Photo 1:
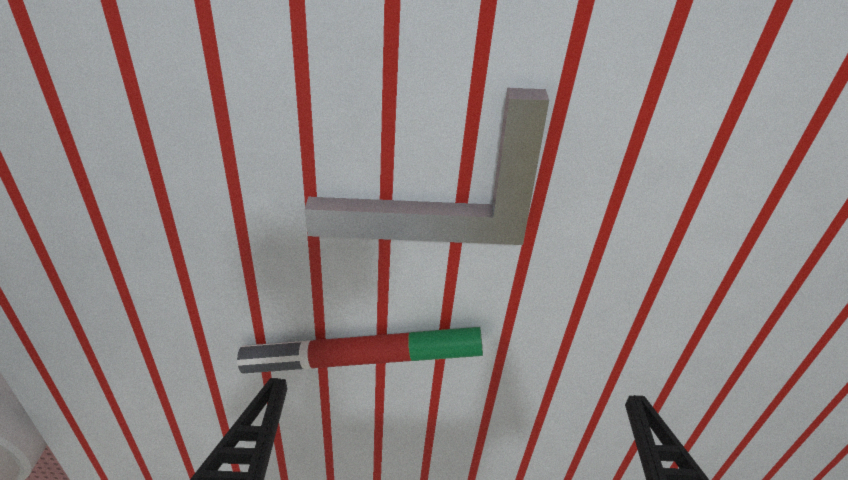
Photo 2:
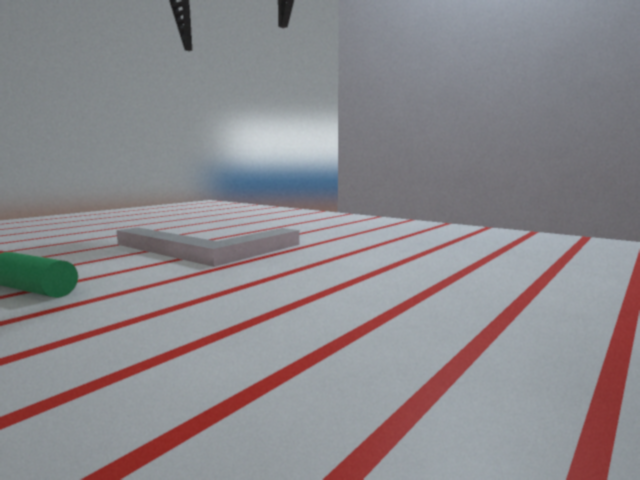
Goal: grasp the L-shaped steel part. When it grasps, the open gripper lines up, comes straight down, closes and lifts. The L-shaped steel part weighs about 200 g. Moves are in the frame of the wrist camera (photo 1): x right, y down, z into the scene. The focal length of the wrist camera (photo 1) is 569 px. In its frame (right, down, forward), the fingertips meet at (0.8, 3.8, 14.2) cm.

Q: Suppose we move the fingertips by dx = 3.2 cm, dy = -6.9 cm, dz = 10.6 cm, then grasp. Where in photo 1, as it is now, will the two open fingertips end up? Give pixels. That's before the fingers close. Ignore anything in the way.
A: (419, 164) and (614, 173)

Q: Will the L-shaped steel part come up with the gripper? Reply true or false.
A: true

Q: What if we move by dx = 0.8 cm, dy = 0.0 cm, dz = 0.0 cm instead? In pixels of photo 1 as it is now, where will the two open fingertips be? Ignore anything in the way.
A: (319, 383) and (658, 399)

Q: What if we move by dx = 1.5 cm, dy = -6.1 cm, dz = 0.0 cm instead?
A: (348, 139) and (688, 155)

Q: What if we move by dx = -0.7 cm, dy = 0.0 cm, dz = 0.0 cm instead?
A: (260, 383) and (600, 399)

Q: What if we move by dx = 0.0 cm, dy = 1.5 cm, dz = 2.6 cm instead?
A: (308, 412) and (595, 426)

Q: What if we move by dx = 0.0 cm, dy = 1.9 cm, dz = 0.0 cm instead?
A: (286, 460) and (626, 476)

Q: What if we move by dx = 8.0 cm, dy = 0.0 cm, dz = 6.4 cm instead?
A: (551, 338) and (785, 350)

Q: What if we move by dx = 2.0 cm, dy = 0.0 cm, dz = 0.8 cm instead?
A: (370, 376) and (692, 391)
